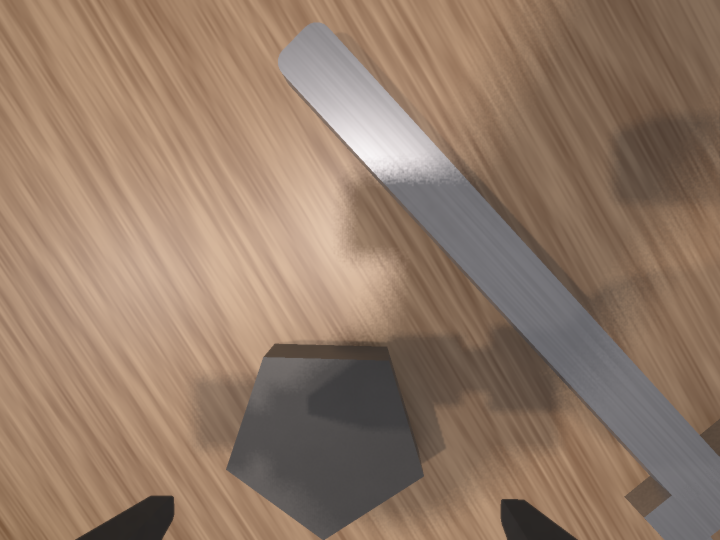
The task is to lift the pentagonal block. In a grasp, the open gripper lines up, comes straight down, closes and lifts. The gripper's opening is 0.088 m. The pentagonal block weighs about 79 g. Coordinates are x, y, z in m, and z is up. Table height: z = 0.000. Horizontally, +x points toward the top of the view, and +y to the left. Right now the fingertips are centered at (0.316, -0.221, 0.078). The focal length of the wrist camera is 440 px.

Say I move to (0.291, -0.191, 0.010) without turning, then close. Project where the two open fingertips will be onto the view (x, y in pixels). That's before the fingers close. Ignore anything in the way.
(176, 460) and (380, 462)

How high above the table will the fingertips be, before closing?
0.010 m

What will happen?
A finger hits the pentagonal block on the way in.

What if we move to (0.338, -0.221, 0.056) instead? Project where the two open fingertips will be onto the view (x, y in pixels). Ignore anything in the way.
(203, 394) and (481, 396)
